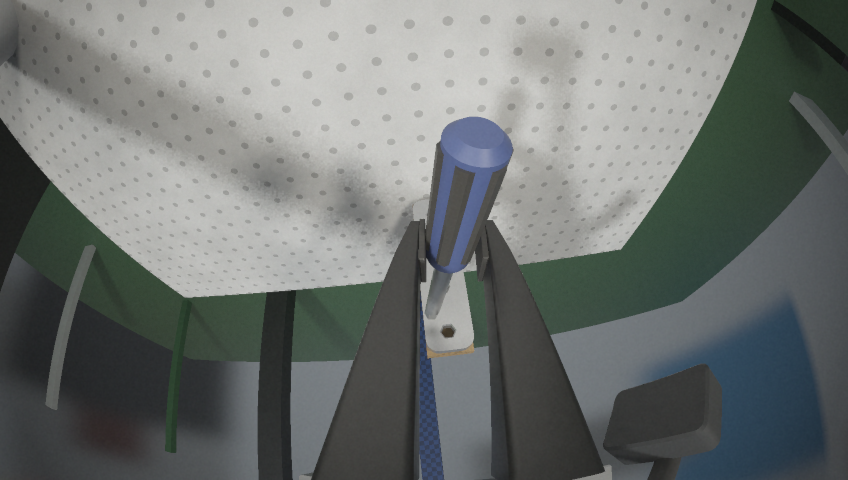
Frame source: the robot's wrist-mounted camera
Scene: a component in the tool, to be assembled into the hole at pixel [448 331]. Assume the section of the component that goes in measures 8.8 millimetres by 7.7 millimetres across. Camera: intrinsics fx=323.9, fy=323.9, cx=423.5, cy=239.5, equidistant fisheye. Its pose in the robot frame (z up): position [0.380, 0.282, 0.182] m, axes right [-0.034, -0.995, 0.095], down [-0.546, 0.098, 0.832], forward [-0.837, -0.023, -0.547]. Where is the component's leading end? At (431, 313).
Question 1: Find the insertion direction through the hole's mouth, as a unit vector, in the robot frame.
[-1.00, 0.00, 0.00]

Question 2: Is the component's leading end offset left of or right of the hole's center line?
left

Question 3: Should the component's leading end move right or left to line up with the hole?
right

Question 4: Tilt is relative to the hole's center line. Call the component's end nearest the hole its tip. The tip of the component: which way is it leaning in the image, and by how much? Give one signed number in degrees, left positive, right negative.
5.6°

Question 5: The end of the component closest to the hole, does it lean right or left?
It leans left.

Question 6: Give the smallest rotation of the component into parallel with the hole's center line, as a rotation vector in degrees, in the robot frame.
[0, 4, 5]

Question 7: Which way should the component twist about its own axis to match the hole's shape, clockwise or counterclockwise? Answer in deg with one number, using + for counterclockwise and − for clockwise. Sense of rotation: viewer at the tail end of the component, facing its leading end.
5.9

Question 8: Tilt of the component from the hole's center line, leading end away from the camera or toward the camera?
away

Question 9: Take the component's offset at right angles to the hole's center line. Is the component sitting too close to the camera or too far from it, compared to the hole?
Too far

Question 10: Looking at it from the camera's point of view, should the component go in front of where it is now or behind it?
front

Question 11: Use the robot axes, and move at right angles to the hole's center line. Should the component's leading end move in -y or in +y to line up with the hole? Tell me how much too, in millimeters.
-y, 10 mm

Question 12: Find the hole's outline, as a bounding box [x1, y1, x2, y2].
[441, 324, 454, 337]

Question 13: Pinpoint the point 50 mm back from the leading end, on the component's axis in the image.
(439, 283)

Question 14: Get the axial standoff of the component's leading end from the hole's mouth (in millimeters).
18 mm

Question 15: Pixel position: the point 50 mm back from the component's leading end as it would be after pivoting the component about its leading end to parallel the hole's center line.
(429, 278)

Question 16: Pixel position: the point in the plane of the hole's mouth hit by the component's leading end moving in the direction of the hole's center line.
(431, 322)
